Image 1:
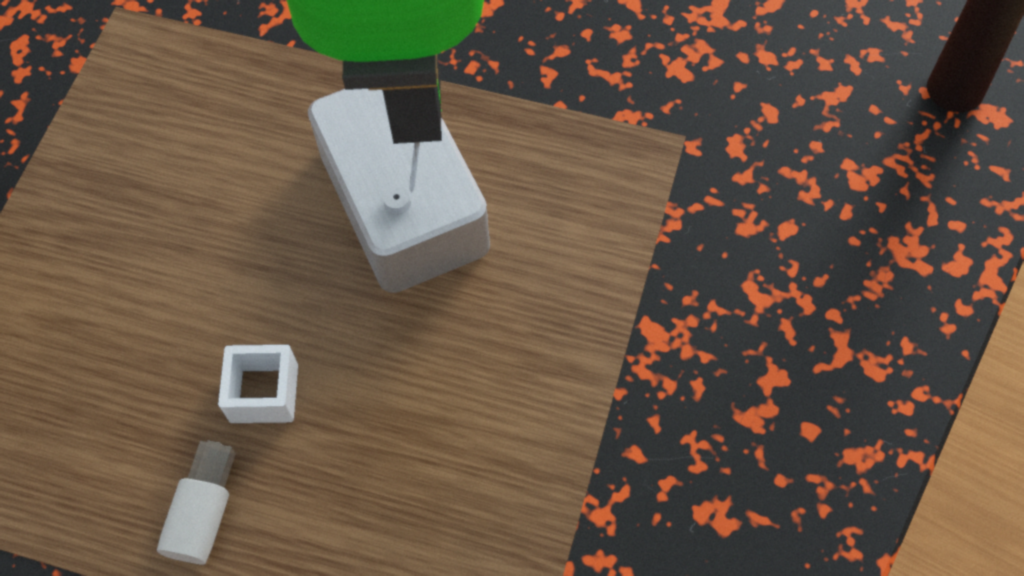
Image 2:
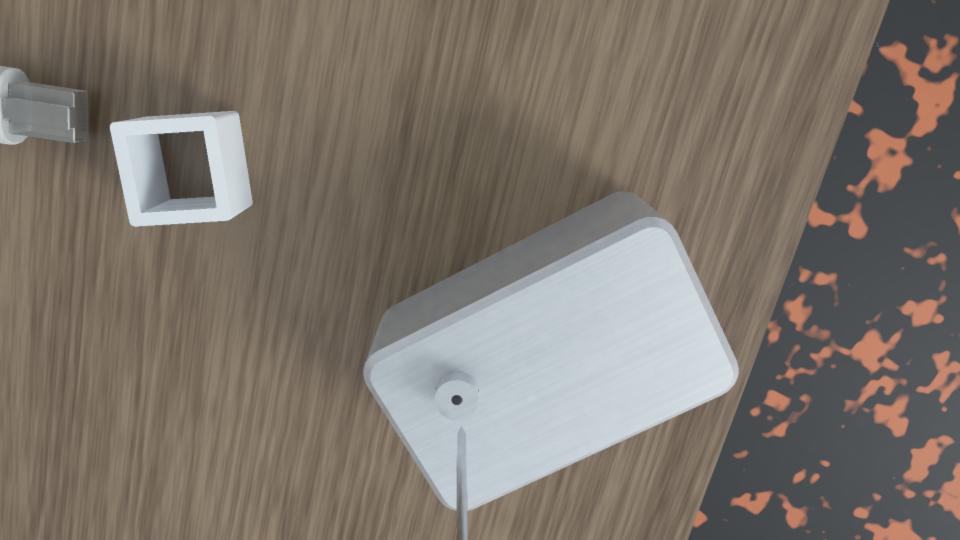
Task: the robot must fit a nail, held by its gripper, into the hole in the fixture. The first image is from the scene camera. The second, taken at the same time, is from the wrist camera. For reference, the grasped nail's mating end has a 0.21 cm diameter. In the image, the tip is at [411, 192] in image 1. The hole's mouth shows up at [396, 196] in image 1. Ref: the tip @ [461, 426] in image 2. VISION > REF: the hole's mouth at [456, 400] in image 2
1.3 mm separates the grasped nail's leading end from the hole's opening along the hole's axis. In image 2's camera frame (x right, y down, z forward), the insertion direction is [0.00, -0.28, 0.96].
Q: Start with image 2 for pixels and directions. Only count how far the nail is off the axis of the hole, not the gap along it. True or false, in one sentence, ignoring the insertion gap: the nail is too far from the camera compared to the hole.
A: True, it is too far from the camera.

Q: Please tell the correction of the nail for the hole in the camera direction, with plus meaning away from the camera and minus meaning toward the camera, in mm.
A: -5.5 mm

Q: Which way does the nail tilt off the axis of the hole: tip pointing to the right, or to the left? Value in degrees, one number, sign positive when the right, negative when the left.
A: -2

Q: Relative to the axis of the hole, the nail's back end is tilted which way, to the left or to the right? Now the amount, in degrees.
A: right, 2°

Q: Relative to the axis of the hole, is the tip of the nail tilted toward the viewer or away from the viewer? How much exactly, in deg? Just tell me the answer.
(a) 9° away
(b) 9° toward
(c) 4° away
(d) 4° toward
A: b

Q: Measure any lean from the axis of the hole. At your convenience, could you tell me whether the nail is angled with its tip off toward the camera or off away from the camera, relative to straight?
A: Toward
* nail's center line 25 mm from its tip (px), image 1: [415, 154]
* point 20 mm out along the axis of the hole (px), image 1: [389, 167]
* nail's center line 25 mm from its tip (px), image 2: [461, 511]
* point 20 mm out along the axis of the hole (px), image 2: [453, 449]
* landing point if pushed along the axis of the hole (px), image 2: [461, 423]
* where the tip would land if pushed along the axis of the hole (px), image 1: [411, 194]

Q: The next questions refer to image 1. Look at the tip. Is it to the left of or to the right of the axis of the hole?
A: right

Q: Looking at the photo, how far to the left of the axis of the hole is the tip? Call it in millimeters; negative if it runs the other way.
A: -5.6
